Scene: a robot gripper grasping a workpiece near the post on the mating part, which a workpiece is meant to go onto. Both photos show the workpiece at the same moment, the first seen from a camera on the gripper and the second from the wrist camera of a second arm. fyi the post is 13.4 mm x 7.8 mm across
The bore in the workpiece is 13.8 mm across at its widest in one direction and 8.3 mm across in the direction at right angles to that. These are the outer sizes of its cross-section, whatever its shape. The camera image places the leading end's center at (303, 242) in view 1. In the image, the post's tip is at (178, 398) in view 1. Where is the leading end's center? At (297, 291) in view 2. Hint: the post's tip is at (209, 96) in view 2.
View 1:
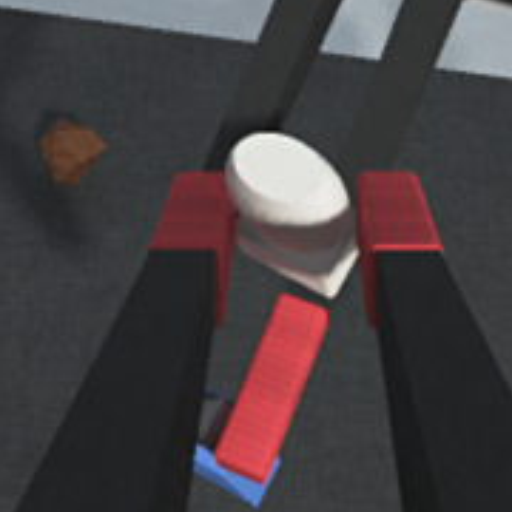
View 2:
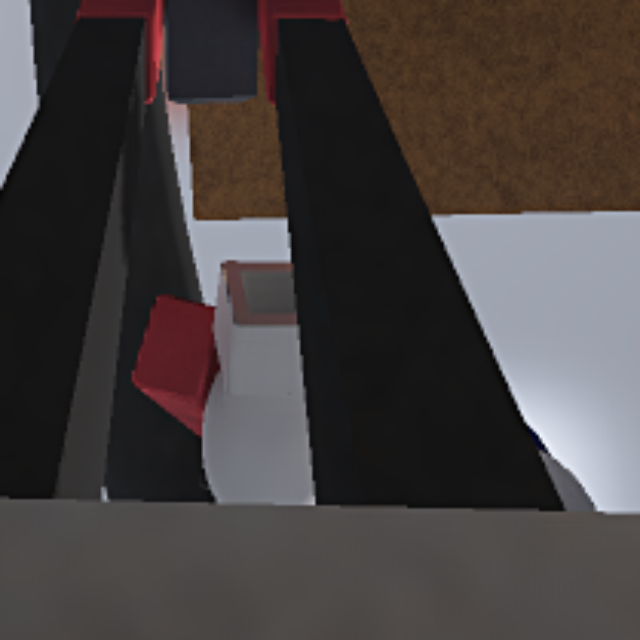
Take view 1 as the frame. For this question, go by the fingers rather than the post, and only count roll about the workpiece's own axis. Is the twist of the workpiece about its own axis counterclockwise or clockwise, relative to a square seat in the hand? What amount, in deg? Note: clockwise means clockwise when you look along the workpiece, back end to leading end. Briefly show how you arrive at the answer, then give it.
Across its leading end, its midline runs from (285, 275) to (322, 211)
Square in the fingers, that would run from (304, 279) to (303, 207)
So it's rolled about 30° clockwise
So: 30° clockwise
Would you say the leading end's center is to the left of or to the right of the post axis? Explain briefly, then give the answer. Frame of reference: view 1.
Leading end at (303, 242), post at (178, 398)
Gap along the axis ≈ 10.9 mm
Pushed straight on, it lands at (306, 260)
Its miss has a component of 124.7 px right
Scale that way ≈ 5.64 px/mm
Offset = 124.7 / 5.64 = 22.1 mm
So: Right
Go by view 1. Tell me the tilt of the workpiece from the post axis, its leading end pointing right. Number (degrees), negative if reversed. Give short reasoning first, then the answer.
Leading end at (303, 242)
30 mm back along its center line: (281, 174)
If it were straight, that would be at (296, 183)
The difference has a component of 15.8 px left
At about 6.77 px/mm, that's 15.8 / 6.77 = 2.3 mm
Its back end leans asin(2.3 / 30) = 4° that way, so its leading end points right
So: 4
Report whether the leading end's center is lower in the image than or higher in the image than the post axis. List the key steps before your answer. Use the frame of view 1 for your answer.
Leading end at (303, 242), post at (178, 398)
Gap along the axis ≈ 10.9 mm
Pushed straight on, it lands at (306, 260)
Its miss has a component of 137.3 px toward the top of the picture
Scale that way ≈ 5.7 px/mm
Offset = 137.3 / 5.7 = 24.1 mm
So: Higher
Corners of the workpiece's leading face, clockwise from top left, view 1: (276, 188), (368, 234), (332, 300), (239, 251)
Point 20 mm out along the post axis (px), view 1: (160, 378)
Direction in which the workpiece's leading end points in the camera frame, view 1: [0.12, 0.48, 0.87]
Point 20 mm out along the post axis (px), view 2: (207, 210)
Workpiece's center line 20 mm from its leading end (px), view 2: (278, 418)
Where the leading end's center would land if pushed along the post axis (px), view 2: (300, 219)
